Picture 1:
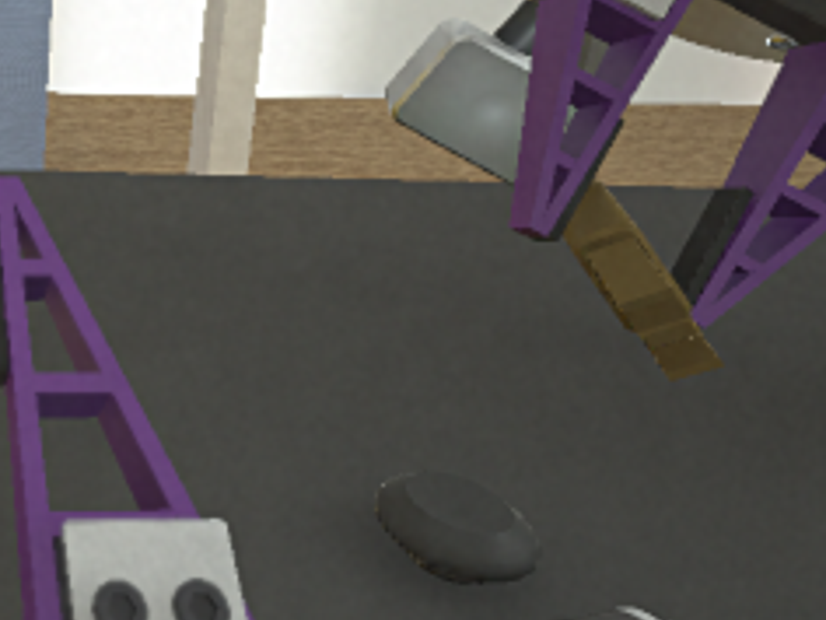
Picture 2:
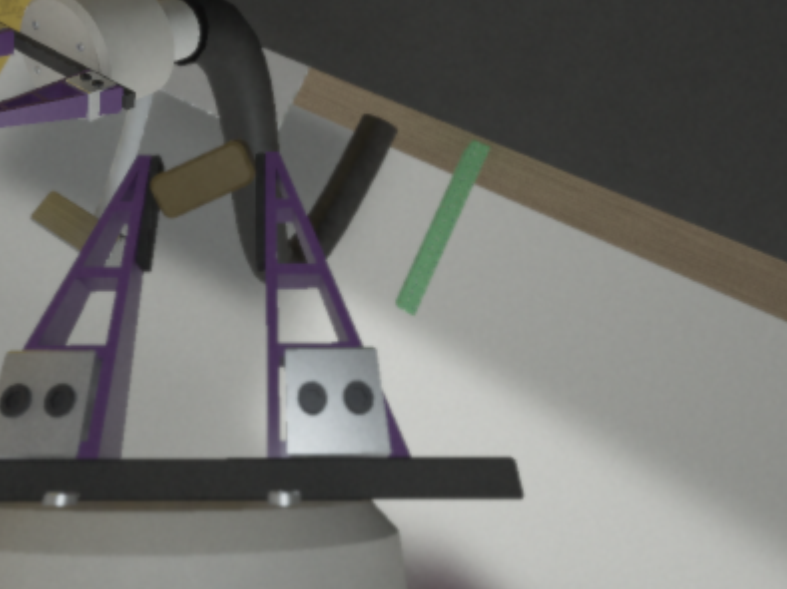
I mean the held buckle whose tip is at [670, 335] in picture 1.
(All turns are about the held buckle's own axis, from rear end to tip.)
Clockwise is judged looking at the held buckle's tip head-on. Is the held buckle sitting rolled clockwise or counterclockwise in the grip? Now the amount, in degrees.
24 deg clockwise
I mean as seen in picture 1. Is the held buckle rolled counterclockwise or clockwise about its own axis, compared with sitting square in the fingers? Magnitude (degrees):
24 deg clockwise
